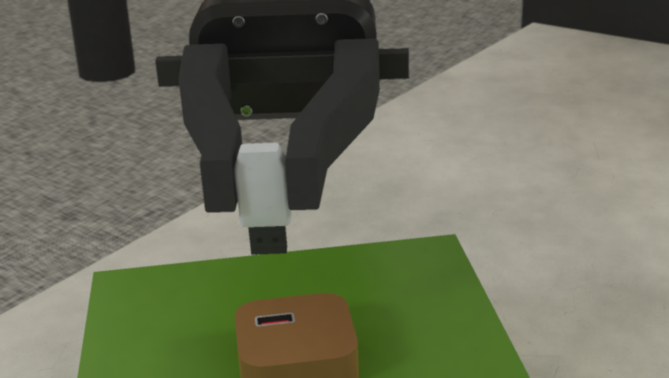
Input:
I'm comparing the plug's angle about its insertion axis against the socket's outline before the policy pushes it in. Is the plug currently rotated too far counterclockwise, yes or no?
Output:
No.
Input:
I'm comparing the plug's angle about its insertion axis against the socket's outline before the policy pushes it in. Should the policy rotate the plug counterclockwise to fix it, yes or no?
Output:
Yes.
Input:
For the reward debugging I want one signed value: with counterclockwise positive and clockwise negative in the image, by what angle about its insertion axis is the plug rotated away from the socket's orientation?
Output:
-9°
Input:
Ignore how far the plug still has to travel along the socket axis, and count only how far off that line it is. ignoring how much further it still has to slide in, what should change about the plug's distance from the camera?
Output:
make it farther
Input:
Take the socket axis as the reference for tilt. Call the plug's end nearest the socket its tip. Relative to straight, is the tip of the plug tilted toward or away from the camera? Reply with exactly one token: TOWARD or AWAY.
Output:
AWAY
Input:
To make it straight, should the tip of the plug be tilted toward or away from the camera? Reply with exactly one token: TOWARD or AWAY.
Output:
TOWARD
